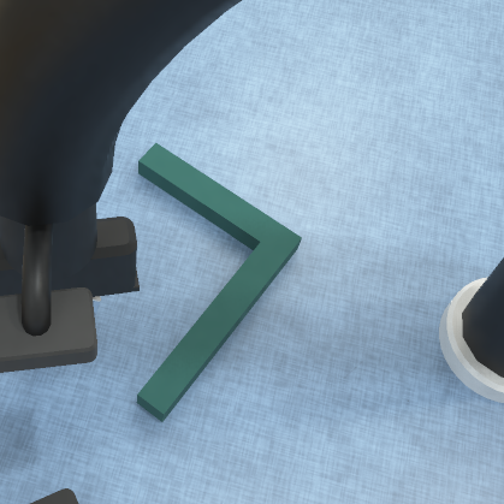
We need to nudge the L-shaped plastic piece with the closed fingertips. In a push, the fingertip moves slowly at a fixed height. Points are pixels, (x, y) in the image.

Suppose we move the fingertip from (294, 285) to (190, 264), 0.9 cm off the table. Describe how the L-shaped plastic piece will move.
It slides along with almost no turn.
